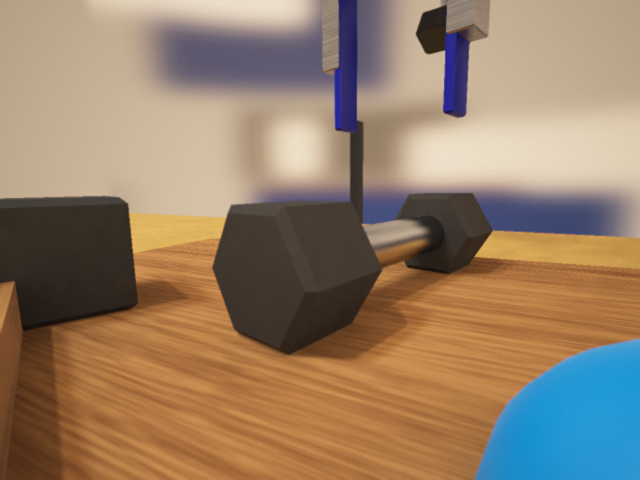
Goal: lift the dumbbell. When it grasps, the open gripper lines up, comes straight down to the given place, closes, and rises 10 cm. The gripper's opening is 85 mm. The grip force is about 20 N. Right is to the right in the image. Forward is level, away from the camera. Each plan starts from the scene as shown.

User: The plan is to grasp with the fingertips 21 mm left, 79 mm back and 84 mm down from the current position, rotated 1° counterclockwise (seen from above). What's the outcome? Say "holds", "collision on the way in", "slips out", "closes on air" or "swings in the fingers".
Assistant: holds

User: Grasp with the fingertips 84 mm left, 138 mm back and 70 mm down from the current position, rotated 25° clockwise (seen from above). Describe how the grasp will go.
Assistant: It slips out of the fingers as they lift.

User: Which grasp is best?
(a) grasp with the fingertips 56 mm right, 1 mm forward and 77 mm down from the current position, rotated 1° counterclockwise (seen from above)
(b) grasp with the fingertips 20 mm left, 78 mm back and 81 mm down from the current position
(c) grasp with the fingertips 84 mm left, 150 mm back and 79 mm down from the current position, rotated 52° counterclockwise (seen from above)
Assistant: (b)
